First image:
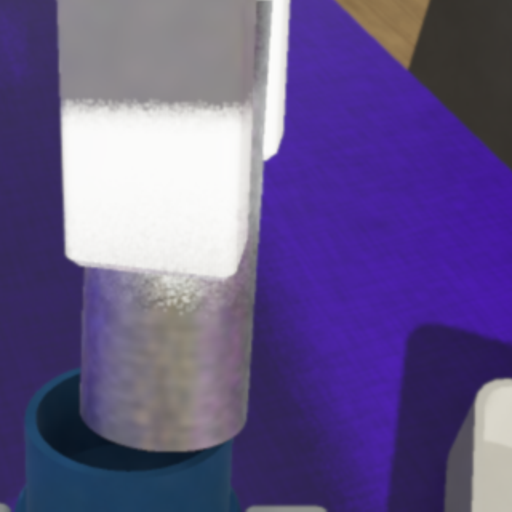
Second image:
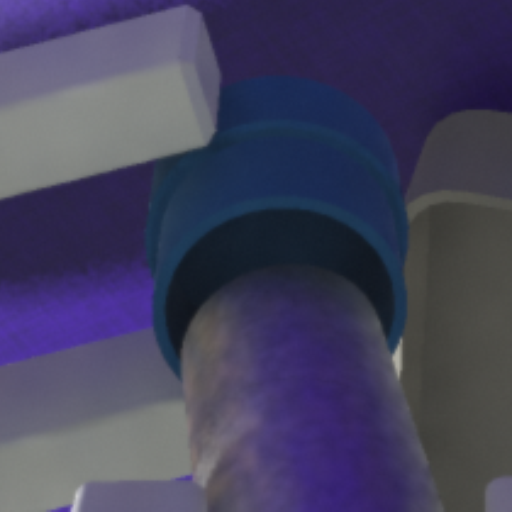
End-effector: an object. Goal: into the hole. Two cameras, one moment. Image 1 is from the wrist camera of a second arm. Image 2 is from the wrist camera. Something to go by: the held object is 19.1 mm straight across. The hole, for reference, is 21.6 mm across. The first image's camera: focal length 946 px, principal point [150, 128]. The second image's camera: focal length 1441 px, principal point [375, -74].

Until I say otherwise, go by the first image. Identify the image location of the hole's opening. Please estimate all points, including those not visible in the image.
[129, 413]
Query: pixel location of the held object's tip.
[162, 409]
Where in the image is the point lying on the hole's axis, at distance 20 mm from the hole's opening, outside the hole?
[131, 253]
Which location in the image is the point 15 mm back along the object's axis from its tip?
[169, 284]
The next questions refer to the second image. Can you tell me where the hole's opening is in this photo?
[280, 310]
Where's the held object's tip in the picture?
[283, 353]
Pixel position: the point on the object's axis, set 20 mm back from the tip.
[314, 496]
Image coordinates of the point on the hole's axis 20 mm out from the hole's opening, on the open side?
[285, 448]
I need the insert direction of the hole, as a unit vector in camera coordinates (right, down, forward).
[-0.08, -0.30, 0.95]
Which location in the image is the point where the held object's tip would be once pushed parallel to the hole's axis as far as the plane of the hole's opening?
[282, 346]
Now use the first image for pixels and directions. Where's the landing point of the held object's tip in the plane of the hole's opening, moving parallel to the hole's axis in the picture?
[162, 417]
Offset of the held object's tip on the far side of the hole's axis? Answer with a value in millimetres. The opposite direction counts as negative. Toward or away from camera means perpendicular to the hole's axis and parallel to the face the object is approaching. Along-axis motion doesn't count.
-0.8
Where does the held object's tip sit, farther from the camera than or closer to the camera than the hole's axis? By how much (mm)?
closer, 0.8 mm
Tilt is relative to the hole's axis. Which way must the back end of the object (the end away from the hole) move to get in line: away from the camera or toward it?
Toward it
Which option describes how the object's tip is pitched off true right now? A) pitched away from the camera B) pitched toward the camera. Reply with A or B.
B
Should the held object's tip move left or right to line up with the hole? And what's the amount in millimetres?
left, 3.9 mm
